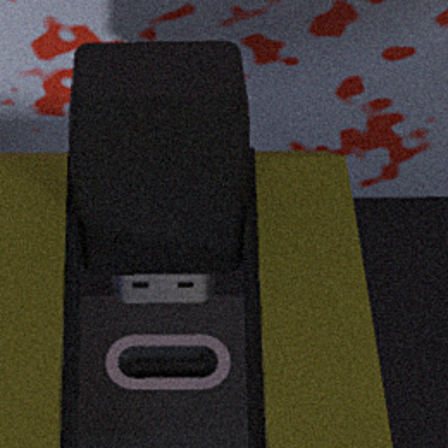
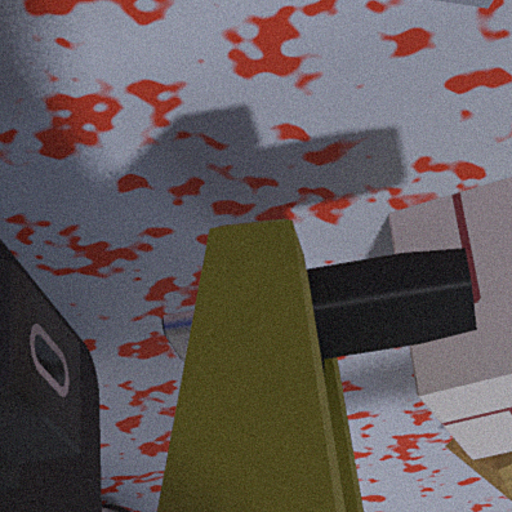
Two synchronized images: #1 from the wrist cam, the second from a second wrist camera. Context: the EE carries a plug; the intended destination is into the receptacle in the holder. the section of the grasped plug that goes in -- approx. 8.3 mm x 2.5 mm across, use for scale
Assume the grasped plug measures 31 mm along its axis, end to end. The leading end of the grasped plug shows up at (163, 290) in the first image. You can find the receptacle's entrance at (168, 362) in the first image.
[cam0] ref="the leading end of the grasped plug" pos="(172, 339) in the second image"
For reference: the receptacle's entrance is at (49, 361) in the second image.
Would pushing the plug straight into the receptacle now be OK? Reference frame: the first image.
Yes. It's lined up and straight, so guide it straight in.
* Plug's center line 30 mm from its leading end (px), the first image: (157, 76)
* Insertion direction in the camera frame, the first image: [0.01, 0.54, 0.84]
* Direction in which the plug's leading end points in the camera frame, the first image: [0.02, 0.53, 0.85]
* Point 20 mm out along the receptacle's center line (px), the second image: (234, 329)
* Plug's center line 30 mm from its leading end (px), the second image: (462, 291)
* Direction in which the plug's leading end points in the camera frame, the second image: [-0.98, 0.16, 0.14]
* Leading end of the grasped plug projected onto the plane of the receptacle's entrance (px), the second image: (48, 360)
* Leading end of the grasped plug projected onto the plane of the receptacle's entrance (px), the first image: (164, 362)
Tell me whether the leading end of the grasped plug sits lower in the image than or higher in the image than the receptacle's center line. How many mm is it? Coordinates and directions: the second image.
Higher, 0.1 mm
